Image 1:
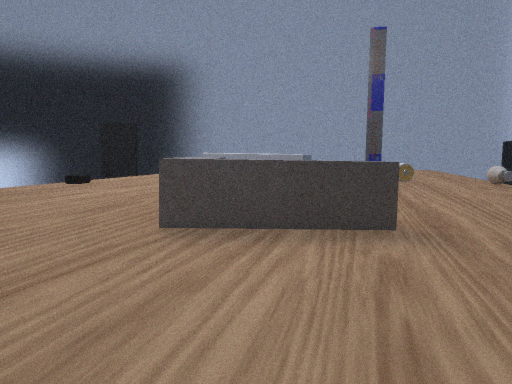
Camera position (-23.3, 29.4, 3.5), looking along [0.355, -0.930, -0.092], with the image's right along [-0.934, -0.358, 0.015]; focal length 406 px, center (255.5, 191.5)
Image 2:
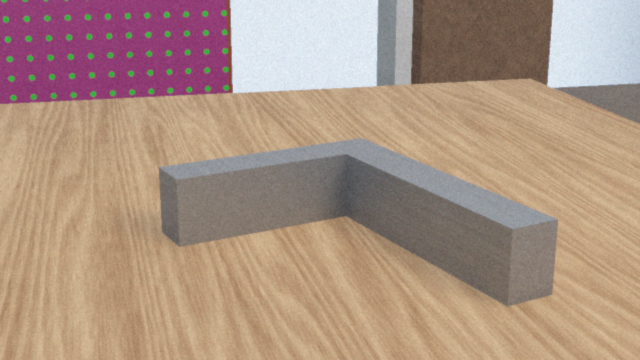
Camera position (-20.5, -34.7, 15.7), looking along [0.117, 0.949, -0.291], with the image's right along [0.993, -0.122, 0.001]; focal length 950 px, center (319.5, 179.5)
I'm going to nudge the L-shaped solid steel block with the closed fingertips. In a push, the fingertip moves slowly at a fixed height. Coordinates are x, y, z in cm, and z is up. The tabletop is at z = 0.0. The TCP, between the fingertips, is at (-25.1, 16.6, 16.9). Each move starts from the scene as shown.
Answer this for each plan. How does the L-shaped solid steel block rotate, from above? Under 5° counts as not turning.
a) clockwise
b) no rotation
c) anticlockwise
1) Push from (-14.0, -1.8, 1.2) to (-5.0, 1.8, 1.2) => c
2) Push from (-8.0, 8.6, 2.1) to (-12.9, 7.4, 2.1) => b
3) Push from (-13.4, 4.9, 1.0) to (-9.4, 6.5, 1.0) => c
